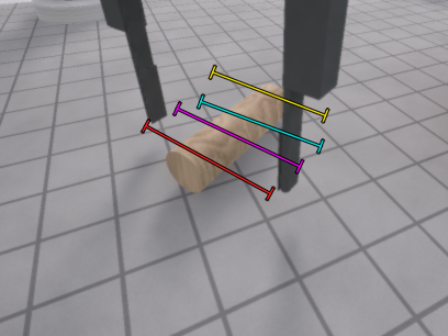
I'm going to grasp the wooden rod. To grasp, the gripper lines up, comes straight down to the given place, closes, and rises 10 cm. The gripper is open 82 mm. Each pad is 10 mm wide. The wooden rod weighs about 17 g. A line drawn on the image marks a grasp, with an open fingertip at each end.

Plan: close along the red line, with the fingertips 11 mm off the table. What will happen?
It's held firmly, and lifts cleanly.
